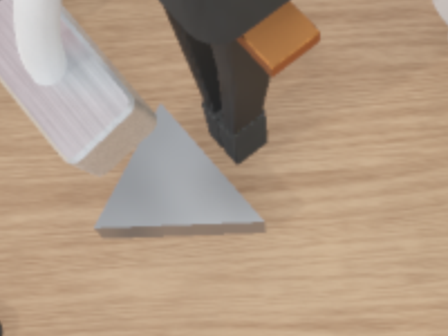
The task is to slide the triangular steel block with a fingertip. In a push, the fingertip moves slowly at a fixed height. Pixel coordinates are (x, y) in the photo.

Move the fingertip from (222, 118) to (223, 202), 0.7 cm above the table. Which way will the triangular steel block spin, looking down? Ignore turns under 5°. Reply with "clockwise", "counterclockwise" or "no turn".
clockwise
